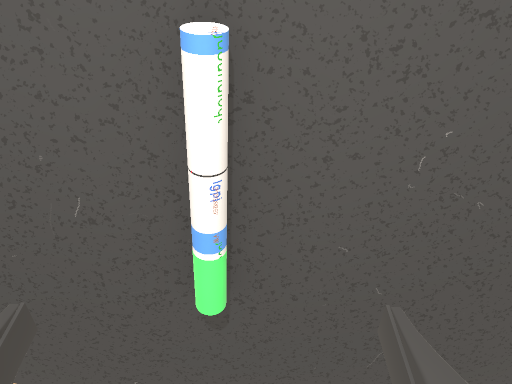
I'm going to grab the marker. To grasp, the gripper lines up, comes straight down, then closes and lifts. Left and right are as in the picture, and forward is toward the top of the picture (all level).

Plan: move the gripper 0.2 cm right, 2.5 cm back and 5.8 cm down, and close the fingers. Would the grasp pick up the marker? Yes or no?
No
